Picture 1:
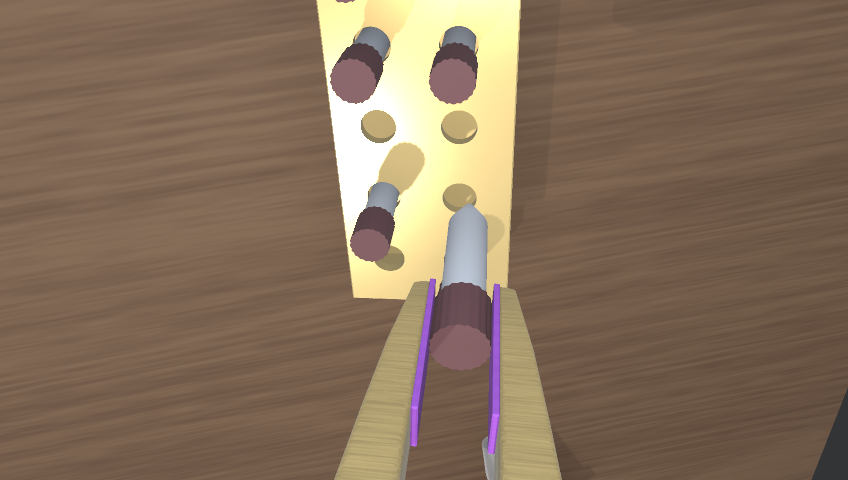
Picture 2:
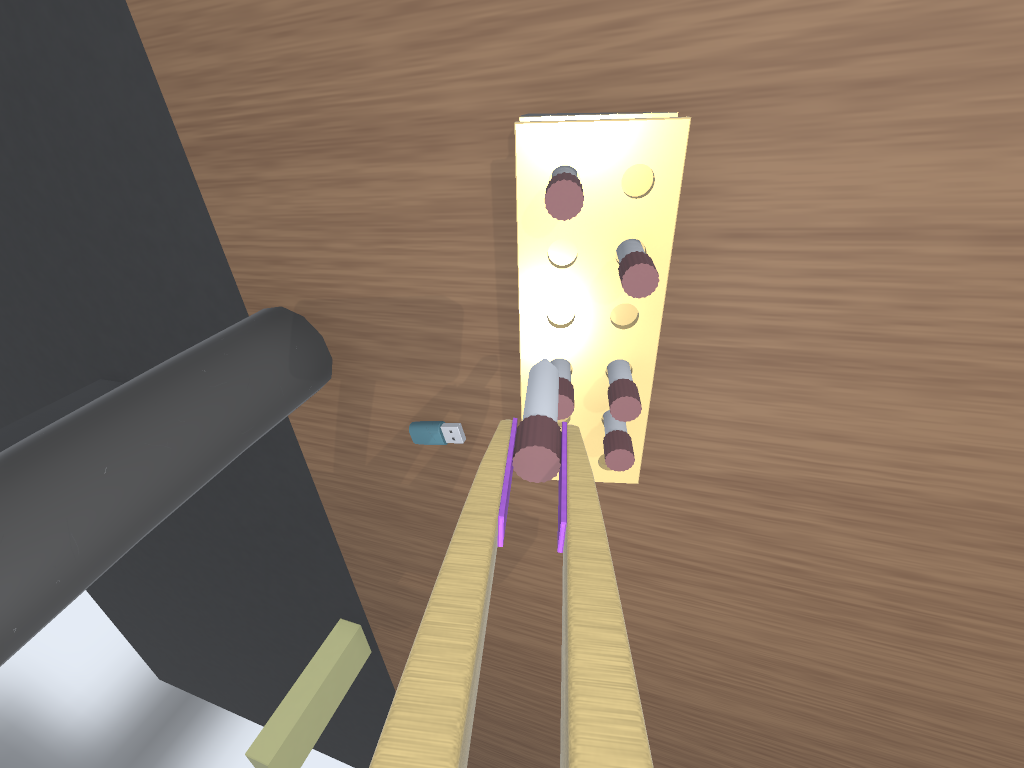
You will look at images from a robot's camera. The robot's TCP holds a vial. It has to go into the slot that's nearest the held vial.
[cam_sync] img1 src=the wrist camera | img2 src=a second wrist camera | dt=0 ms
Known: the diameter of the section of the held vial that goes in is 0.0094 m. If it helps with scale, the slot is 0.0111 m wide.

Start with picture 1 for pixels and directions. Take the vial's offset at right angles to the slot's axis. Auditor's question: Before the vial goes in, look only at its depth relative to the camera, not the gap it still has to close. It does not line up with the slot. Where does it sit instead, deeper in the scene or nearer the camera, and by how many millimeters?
Deeper in the scene, 2.1 mm

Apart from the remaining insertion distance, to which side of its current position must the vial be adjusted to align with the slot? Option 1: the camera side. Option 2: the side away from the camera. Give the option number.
1

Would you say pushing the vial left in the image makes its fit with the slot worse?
No
